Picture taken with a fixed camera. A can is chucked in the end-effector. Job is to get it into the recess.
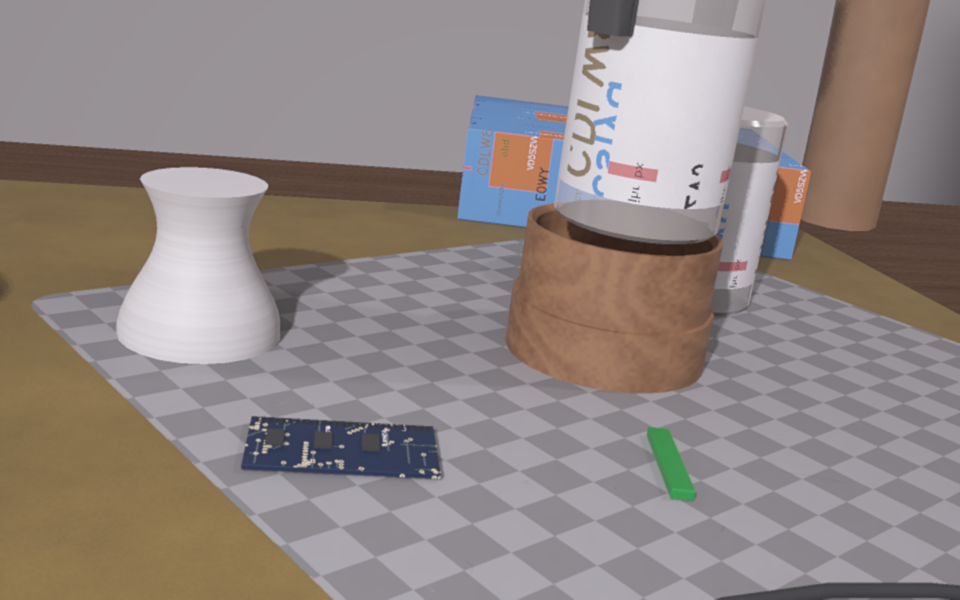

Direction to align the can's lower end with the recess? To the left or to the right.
left

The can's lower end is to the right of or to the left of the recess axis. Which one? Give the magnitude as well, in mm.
3.3 mm right

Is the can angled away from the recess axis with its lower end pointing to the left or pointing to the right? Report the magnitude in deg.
0°

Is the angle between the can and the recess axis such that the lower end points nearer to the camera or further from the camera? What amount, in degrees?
1° further

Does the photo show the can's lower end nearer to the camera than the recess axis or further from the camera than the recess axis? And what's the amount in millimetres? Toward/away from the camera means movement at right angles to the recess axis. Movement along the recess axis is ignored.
6.4 mm nearer

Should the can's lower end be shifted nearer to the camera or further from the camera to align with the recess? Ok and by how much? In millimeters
6.4 mm further
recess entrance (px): [624, 227]
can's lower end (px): [634, 220]
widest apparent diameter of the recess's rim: 178 px
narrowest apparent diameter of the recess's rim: 42 px
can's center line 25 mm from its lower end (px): [646, 154]
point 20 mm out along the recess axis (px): [633, 176]
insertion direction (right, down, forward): [-0.12, 0.94, 0.32]
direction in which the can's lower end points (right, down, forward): [-0.12, 0.93, 0.34]
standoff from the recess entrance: 4.8 mm
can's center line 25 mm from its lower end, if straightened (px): [646, 154]
